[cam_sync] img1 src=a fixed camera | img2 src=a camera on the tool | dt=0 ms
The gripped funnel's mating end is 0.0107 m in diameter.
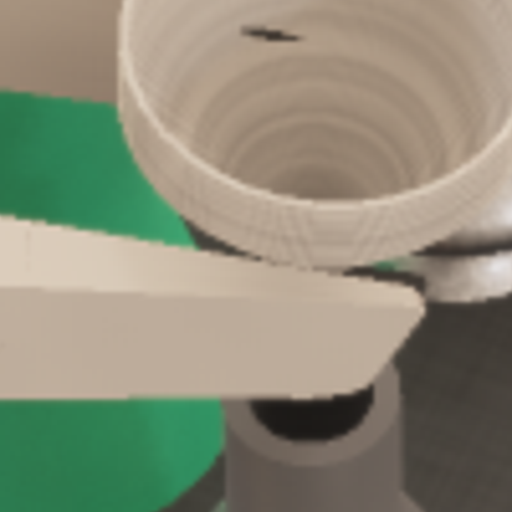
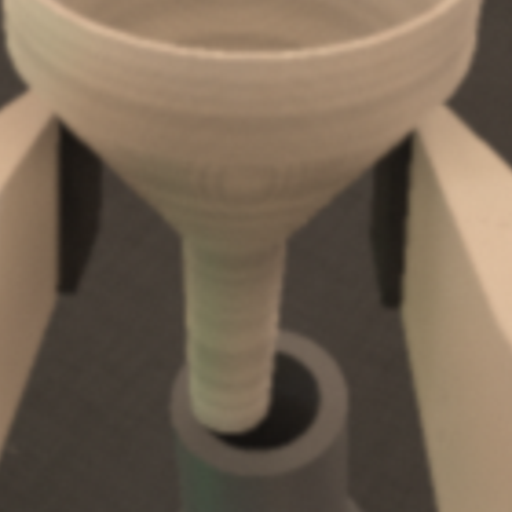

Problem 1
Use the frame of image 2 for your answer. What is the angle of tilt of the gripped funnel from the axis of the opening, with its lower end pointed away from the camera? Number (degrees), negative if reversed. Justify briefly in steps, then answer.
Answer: If it were straight, the gripped funnel would be seen about 37° from end-on
It's seen about 40° from end-on
Its back end leans 40 - 37 = 3° further from the camera, so its lower end points nearer to the camera
=> -3

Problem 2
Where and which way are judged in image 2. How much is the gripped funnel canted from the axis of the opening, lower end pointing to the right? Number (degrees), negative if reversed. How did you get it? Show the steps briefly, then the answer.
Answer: Lower end at (229, 400)
50 mm back along its center line: (240, 30)
If it were straight, that would be at (200, 48)
The difference has a component of 41.1 px to the right
At about 11.02 px/mm, that's 41.1 / 11.02 = 3.7 mm
Its back end leans asin(3.7 / 50) = 4° that way, so its lower end points to the left
=> -4
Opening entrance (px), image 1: (310, 392)
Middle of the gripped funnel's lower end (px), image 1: (301, 366)
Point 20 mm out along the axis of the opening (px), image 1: (307, 283)
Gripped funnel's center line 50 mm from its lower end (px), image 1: (324, 103)
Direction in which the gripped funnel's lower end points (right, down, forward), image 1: [-0.10, 0.57, 0.81]
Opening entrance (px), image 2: (259, 398)
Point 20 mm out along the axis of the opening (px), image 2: (251, 275)
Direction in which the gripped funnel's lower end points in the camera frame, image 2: [-0.03, 0.84, 0.53]
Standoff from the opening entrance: 0.5 mm
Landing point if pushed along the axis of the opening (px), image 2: (229, 403)
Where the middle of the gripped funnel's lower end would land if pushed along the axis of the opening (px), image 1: (301, 369)

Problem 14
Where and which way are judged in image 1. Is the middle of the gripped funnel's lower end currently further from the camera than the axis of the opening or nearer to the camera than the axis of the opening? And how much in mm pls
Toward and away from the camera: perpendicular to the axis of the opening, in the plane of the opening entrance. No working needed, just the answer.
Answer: Further, 3.2 mm

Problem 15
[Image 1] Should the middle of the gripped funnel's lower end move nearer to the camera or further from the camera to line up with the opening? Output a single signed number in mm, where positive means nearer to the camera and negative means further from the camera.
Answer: 3.2
